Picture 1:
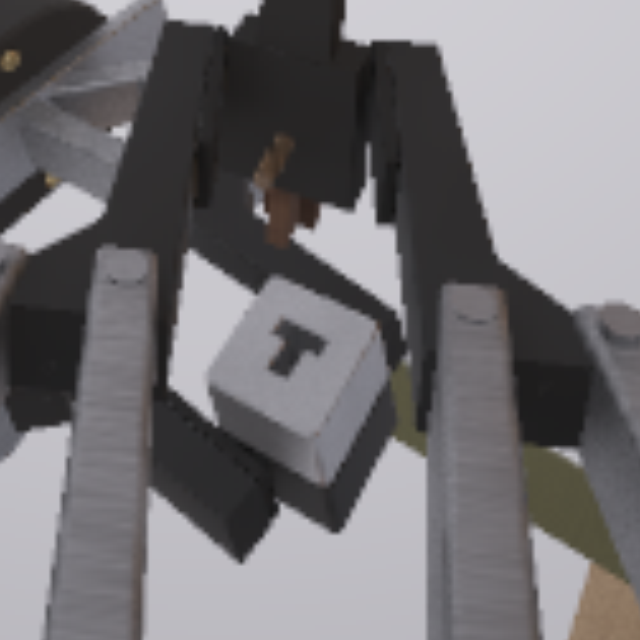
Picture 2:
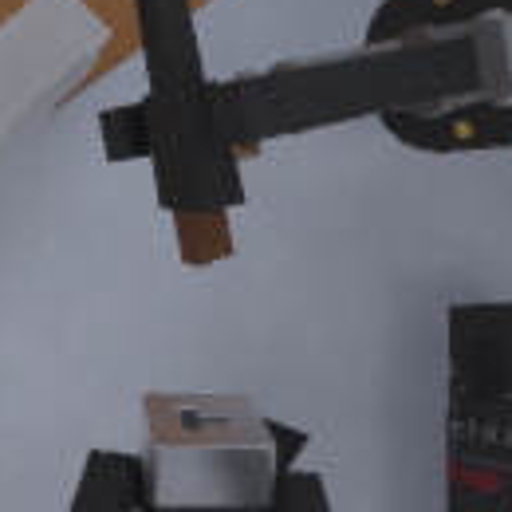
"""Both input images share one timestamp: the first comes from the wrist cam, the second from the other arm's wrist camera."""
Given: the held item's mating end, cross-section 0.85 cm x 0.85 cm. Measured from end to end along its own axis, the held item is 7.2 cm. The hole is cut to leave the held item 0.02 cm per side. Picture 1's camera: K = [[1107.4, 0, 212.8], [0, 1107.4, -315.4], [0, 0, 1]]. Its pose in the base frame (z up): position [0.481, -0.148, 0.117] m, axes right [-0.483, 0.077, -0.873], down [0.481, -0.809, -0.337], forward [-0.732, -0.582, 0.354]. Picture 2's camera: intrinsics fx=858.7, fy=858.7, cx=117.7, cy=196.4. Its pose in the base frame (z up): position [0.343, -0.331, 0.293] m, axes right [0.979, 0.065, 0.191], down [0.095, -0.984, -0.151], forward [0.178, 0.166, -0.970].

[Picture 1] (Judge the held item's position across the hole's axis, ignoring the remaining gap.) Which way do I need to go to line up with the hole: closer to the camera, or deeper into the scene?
Deeper into the scene.
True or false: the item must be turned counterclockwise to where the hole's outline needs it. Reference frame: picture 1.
False
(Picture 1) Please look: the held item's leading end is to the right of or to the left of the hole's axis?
Right
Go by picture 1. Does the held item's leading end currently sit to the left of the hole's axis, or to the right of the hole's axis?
Right
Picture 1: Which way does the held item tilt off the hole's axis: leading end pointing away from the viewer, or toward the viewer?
Toward
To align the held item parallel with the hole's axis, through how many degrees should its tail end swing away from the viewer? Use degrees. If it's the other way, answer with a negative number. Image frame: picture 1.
-4
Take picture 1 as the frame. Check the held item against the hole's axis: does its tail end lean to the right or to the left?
Right
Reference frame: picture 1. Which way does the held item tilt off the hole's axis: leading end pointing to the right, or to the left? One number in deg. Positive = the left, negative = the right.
15
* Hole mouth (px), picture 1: [291, 349]
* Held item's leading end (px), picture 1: [285, 228]
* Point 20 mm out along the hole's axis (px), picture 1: [269, 262]
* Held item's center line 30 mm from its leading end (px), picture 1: [298, 57]
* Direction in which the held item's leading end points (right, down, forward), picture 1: [-0.05, 0.97, 0.25]
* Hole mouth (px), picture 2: [205, 418]
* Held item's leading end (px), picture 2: [211, 259]
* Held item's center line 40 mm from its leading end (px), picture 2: [169, 47]
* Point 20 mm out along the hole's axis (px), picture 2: [213, 317]
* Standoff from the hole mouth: 2.95 cm
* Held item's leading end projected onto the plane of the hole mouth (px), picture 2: [200, 406]
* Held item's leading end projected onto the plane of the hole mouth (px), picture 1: [317, 361]
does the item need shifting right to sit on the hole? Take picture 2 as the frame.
yes
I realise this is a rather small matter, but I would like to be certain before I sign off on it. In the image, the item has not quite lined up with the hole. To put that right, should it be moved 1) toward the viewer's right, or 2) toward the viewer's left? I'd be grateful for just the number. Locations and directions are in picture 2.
1
